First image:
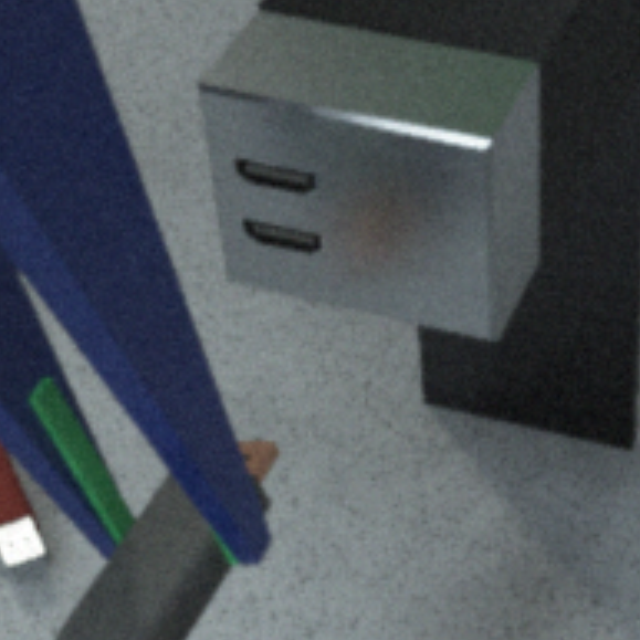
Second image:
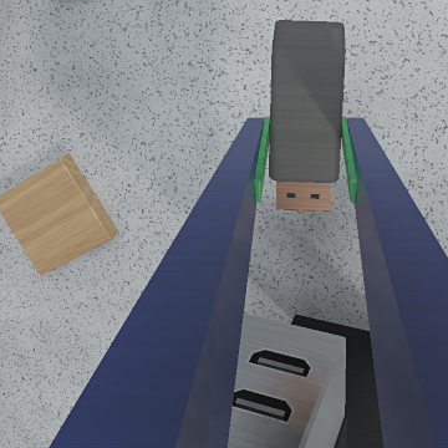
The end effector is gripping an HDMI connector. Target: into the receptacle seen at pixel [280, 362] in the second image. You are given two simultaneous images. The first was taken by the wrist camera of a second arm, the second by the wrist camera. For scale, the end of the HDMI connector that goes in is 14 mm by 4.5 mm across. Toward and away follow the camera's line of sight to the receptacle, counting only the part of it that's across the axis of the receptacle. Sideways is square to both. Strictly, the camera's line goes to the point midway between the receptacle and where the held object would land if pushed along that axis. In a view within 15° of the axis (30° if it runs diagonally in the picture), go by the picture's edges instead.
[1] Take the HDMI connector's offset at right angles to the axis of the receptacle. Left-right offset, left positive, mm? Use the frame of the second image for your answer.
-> -6 mm

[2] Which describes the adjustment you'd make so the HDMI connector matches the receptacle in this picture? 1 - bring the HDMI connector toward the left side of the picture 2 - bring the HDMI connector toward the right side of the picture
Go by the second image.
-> 1

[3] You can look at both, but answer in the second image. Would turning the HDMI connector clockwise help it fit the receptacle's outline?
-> Yes.

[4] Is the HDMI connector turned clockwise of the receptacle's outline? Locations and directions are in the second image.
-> No.

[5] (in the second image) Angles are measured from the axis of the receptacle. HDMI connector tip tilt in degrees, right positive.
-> -2.1

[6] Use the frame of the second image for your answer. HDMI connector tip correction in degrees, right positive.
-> 2.1

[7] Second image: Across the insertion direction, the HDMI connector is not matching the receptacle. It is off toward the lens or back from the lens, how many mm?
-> Back from the lens, 24 mm.
